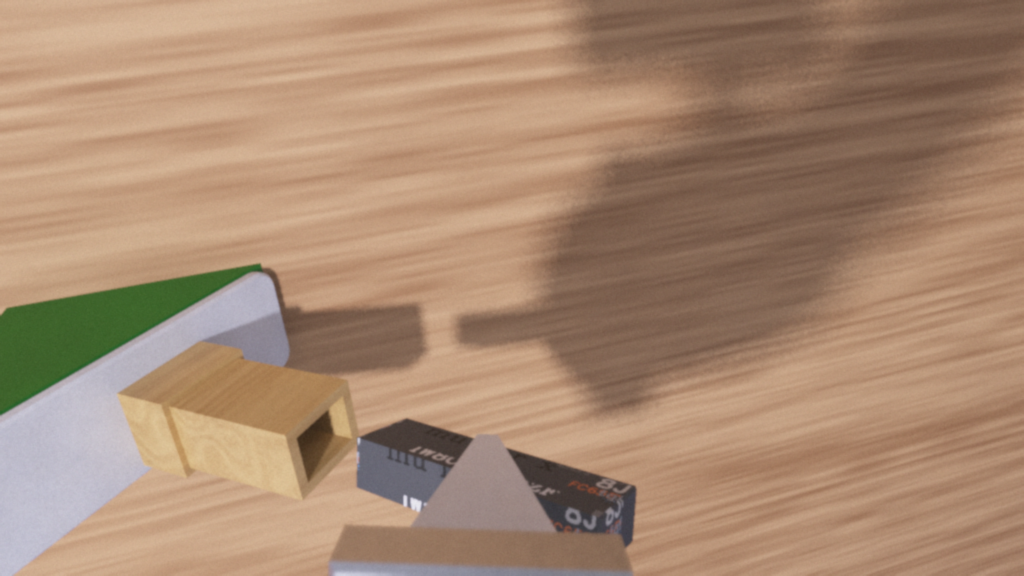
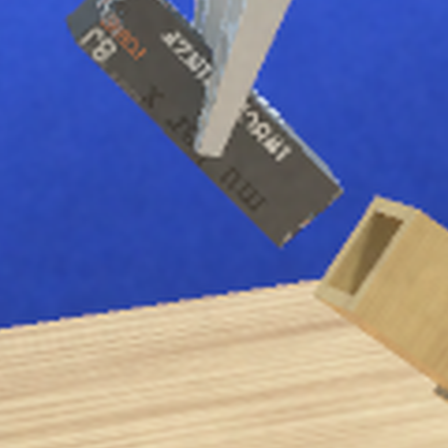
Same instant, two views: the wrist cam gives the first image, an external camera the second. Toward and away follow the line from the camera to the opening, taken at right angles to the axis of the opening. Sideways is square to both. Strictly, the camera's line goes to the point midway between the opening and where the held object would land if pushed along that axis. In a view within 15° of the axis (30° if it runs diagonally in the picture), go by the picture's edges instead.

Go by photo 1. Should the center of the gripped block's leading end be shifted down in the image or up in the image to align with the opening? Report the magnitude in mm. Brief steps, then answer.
Tip at [380, 451], opening at [325, 438]
Gap along the axis ≈ 17.6 mm
Pushed straight in, it lands at [325, 437]
Its miss has a component of 0.7 px up in the image
Scale that way ≈ 3.9 px/mm
Offset = 0.7 / 3.9 = 0.2 mm
So: 0.2 mm down
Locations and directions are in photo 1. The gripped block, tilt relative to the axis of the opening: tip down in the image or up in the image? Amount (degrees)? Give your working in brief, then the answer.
Tip at [380, 451]
50 mm back along its center line: [549, 508]
If it were straight, that would be at [564, 495]
The difference has a component of 15.3 px down in the image
At about 4.66 px/mm, that's 15.3 / 4.66 = 3.3 mm
Its tail end leans asin(3.3 / 50) = 4° that way, so its tip points up in the image
So: 4° up
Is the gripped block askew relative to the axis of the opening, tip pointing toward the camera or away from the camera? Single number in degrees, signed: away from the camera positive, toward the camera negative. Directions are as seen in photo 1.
8
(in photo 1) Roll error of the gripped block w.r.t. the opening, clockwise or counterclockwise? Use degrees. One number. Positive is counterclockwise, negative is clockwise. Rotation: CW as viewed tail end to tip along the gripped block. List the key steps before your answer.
Across its tip, its midline runs from [380, 472] to [381, 428]
Matched to the opening, that would run from [385, 469] to [376, 431]
So it's rolled about 18° clockwise
So: -18
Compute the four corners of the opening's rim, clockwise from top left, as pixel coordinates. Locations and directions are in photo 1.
[296, 438], [342, 396], [352, 438], [308, 482]
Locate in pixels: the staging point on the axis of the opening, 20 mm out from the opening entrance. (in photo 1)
[388, 453]
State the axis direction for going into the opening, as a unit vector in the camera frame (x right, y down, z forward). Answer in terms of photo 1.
[-0.91, -0.11, 0.40]
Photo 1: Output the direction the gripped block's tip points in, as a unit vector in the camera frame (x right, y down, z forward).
[-0.84, -0.13, 0.53]
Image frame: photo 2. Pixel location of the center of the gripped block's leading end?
[305, 209]
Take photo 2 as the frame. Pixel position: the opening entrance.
[364, 253]
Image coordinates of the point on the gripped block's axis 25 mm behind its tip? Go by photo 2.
[230, 132]
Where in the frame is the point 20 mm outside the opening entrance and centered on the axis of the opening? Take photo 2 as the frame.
[296, 203]
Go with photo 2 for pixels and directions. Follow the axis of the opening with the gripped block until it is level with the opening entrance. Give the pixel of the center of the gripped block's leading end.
[365, 253]
